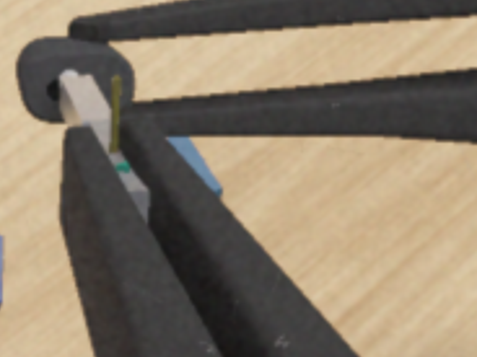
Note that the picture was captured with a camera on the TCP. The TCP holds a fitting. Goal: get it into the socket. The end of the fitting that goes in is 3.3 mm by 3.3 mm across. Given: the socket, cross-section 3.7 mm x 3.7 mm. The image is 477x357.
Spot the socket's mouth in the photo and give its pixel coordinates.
[57, 90]
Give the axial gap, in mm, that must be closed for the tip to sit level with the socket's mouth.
Unclear when looking along the axis: about 0 to 13 mm. A look from the side would settle it.
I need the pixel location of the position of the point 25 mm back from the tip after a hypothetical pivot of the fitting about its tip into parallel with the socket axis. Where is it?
[83, 102]
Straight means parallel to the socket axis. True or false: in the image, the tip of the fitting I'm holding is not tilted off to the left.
False
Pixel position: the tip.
[69, 80]
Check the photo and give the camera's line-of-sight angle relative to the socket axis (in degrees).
9 degrees
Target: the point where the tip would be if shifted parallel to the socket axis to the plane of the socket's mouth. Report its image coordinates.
[68, 79]
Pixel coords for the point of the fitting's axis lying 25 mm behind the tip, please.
[93, 129]
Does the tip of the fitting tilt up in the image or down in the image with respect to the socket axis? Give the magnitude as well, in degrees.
up, 9 degrees
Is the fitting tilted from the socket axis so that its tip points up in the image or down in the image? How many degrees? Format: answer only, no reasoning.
up, 9 degrees
